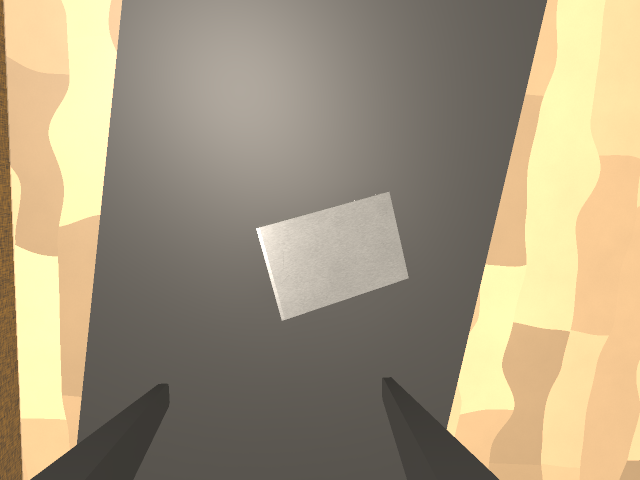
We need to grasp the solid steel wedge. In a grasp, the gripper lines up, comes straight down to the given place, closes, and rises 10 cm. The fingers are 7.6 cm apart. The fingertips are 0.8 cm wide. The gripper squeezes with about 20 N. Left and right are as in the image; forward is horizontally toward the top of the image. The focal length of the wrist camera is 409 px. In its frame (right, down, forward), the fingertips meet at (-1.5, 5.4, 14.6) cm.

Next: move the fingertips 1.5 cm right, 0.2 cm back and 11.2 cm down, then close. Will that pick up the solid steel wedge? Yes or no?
No

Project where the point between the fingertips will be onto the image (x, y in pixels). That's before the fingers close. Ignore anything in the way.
(310, 303)

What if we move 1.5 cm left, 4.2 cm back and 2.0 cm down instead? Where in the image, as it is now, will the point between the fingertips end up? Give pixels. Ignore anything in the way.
(246, 459)

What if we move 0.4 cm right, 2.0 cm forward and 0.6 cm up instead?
(285, 344)
